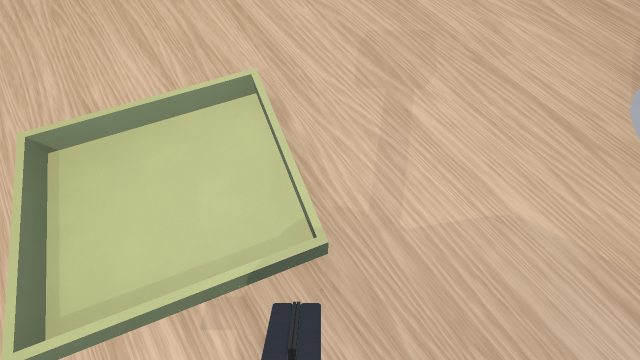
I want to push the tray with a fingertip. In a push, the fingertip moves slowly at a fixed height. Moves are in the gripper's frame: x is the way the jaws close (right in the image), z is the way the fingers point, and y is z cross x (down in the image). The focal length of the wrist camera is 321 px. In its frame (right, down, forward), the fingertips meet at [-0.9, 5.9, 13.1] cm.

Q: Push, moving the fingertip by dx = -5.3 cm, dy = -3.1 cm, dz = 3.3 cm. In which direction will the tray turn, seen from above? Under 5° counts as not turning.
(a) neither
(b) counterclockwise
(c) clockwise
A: a

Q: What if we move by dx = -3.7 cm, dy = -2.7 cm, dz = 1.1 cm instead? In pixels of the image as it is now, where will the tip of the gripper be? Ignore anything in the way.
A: [209, 253]

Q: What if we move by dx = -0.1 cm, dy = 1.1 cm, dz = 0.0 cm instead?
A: [295, 346]
